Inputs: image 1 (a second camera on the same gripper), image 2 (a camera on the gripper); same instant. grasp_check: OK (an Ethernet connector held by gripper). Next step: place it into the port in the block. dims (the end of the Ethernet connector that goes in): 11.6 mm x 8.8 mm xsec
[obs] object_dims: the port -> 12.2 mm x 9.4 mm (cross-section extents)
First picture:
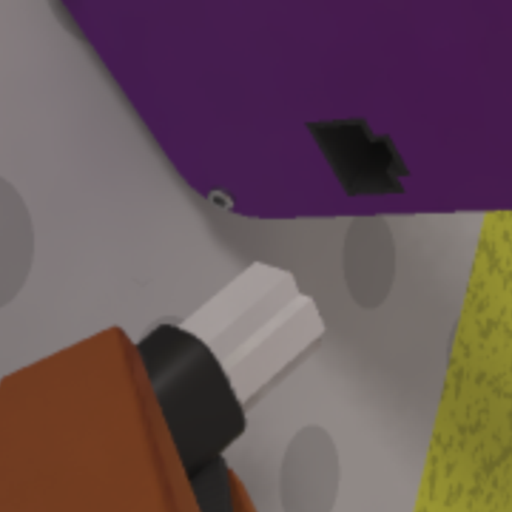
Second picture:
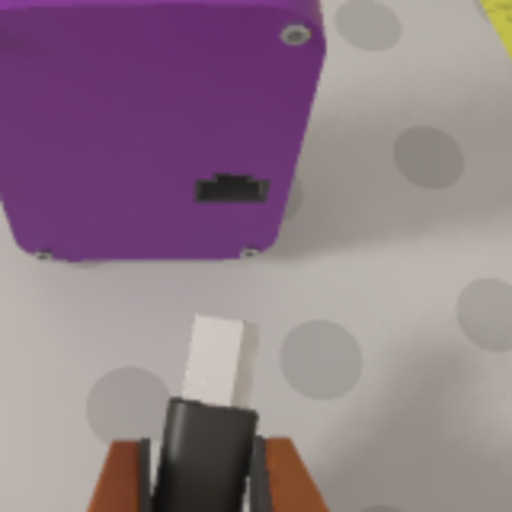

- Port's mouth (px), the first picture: [355, 158]
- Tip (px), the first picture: [290, 302]
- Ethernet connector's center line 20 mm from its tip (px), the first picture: [174, 401]
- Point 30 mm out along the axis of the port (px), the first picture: [271, 326]
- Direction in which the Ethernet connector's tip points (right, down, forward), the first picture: [0.73, -0.58, 0.36]
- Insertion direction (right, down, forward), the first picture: [0.44, -0.74, 0.50]
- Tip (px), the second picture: [228, 320]
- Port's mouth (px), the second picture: [231, 191]
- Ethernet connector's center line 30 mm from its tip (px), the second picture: [200, 486]
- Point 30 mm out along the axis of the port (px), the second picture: [237, 338]
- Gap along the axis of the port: 27.5 mm
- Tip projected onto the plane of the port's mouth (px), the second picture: [222, 184]
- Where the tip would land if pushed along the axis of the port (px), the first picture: [367, 147]
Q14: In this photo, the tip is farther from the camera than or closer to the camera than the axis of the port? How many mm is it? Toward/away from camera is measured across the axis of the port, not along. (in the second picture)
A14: Closer, 2.8 mm
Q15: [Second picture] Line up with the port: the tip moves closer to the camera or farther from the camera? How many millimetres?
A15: Farther, 2.8 mm
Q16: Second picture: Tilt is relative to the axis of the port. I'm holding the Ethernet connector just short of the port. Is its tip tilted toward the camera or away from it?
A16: Toward the camera.
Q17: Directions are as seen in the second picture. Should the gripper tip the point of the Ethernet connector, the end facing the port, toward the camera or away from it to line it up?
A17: Away from it
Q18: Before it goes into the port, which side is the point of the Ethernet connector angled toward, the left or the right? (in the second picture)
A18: It's angled toward the right.
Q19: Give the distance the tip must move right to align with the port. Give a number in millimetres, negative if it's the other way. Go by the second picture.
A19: 1.6
